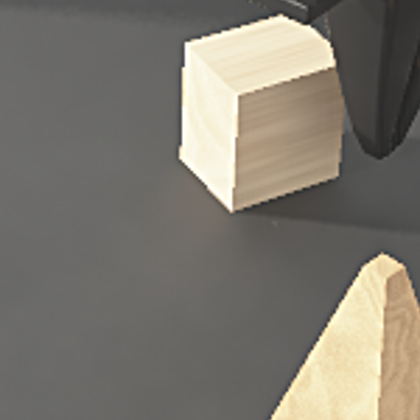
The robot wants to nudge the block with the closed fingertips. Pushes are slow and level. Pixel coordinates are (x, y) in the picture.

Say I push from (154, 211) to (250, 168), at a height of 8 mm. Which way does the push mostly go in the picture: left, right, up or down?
right

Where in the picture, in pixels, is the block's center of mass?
(262, 111)

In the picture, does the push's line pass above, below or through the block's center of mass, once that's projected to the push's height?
Below it

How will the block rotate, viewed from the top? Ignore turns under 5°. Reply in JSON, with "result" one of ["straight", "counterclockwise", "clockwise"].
{"result": "counterclockwise"}
